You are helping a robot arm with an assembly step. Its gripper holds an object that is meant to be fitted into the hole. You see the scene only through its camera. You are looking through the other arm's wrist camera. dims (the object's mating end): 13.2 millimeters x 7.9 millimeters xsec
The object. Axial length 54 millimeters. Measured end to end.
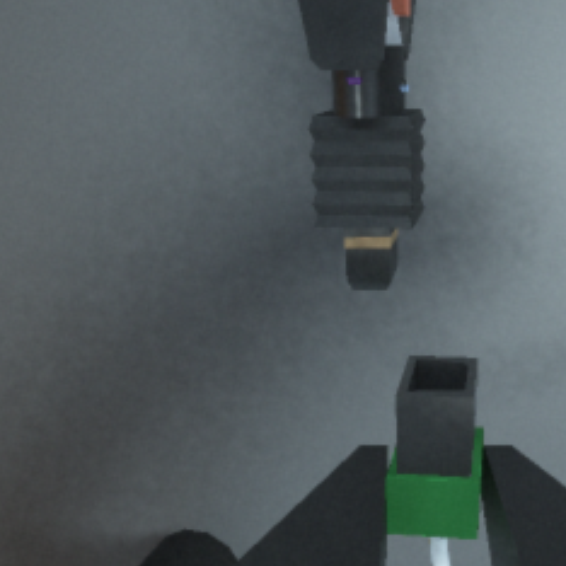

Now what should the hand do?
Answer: Move the object 11.3 mm right and 31.8 mm toward the camera. Then guide it straight in.
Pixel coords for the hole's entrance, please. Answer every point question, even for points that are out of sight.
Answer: [439, 375]
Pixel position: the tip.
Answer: [374, 283]
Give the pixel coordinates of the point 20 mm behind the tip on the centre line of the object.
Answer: [371, 173]
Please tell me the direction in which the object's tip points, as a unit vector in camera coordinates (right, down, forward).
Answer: [0.01, 0.89, 0.45]
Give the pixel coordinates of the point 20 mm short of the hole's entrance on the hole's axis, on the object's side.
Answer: [441, 248]
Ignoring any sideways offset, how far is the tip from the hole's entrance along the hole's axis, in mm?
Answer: 6.3 mm
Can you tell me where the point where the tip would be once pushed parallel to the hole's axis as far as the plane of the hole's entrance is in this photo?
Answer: [374, 315]
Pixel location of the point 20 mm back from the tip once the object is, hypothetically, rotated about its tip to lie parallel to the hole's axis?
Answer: [371, 173]
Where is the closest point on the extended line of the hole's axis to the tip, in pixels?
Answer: [440, 337]
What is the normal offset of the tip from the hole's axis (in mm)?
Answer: 33.7
